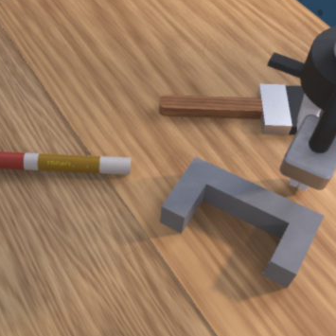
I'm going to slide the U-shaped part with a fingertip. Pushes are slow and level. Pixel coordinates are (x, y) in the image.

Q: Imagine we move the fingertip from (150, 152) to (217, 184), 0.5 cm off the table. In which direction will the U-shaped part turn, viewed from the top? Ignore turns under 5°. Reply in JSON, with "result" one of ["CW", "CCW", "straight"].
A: {"result": "CW"}
